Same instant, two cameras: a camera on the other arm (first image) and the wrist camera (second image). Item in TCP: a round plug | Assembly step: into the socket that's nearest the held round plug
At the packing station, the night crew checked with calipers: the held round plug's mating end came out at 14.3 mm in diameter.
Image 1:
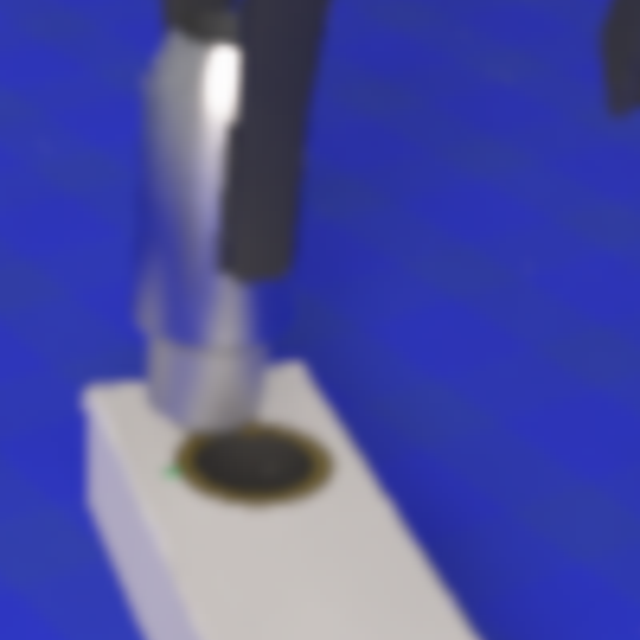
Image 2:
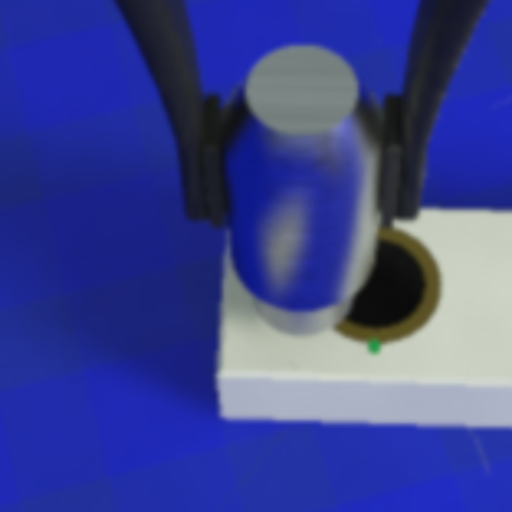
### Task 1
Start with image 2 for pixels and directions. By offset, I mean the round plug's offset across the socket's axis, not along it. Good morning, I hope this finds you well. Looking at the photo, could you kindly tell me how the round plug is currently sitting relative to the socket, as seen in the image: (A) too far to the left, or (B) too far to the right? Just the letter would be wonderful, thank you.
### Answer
A

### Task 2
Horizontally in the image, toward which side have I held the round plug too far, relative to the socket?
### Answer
The left.

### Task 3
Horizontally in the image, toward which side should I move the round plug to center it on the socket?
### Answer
The right.

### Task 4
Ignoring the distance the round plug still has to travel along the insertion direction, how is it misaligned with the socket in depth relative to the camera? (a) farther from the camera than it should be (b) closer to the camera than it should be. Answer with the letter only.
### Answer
b

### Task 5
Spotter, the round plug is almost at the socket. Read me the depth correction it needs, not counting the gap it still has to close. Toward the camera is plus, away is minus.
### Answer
-3 mm

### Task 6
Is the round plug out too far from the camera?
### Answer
No

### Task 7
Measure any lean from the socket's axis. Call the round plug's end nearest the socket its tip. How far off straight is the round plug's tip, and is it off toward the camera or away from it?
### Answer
3°, toward the camera
